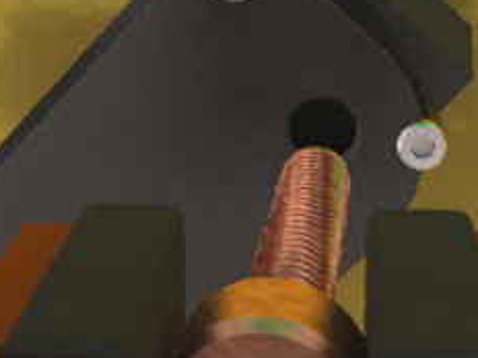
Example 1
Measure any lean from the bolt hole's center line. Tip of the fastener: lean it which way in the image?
Left
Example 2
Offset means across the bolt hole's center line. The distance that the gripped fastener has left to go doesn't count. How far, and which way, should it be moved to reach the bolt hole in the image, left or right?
0.6 mm right
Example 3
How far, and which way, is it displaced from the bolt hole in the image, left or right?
0.6 mm left
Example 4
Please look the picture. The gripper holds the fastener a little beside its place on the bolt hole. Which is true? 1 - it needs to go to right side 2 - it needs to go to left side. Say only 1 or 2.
1
